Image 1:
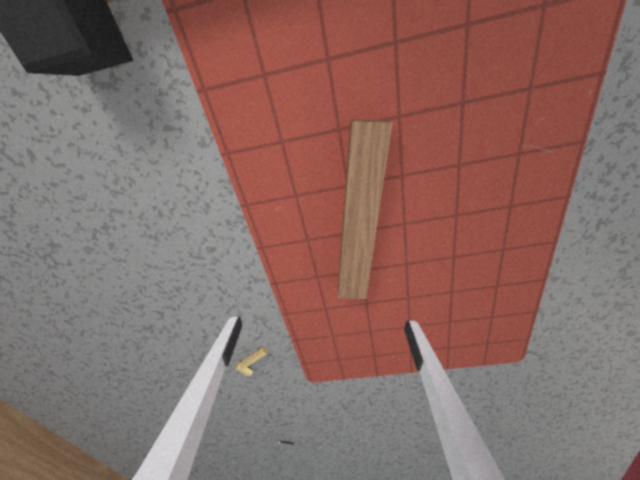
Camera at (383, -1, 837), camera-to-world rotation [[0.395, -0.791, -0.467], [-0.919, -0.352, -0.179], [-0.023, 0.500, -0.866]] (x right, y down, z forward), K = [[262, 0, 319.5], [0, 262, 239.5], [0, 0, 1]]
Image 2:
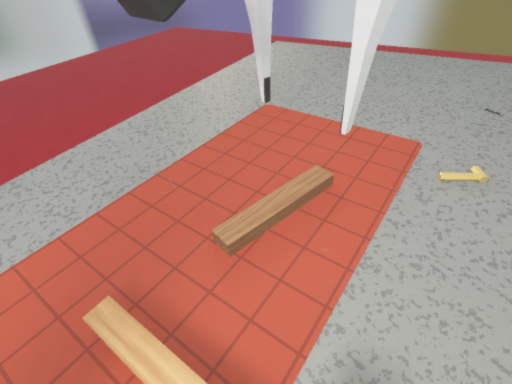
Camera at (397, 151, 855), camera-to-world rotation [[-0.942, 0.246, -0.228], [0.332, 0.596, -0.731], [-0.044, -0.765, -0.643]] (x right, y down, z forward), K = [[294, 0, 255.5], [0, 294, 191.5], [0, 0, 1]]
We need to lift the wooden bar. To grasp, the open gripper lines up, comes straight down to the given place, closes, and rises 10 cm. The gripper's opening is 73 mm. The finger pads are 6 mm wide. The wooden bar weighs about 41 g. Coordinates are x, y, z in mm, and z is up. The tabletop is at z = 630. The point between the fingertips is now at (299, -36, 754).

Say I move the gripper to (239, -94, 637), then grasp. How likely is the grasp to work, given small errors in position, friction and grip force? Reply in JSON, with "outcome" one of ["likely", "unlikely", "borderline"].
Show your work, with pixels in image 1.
Open fingertips: (317, 286) and (391, 288)
Their height above the table: 7 mm
Way in: clear.
The fingers overlap it by 9 mm from their tips.
Width at the pads: 26 mm
Once gripped, the pads press on it head-on.
Weight: about 41 g
Center of mass: (359, 221), 72 mm horizontally from the middle of where it's gripped
The pads can hold that.
Answer: {"outcome": "likely"}
